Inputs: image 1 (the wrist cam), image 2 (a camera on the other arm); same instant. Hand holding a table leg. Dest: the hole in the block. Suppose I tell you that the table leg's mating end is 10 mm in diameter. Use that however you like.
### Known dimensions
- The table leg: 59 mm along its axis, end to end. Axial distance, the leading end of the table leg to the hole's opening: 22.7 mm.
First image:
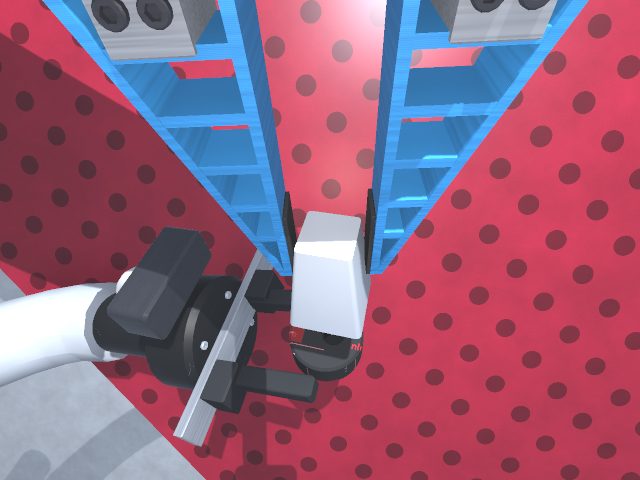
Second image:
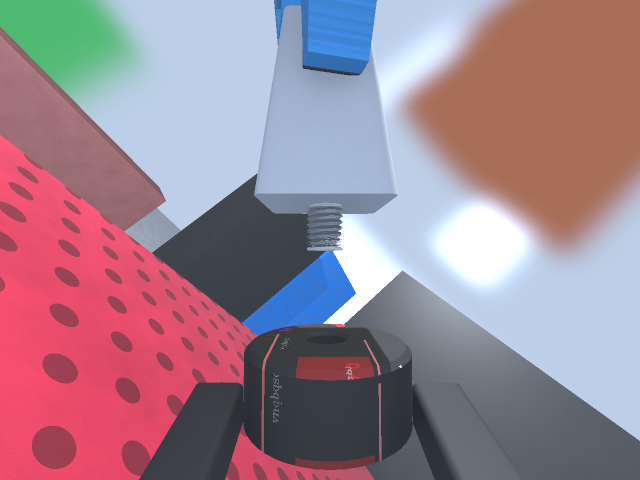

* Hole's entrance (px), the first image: (333, 333)
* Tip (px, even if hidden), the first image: (332, 313)
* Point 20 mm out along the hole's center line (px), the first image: (332, 316)
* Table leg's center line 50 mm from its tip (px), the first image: (329, 249)
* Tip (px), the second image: (324, 250)
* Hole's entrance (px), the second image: (325, 336)
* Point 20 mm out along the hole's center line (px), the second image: (325, 260)
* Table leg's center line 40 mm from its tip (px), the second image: (324, 103)
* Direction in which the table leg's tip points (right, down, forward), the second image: [0.00, 1.00, -0.04]
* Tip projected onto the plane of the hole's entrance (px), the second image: (324, 336)
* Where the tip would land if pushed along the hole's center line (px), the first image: (333, 333)
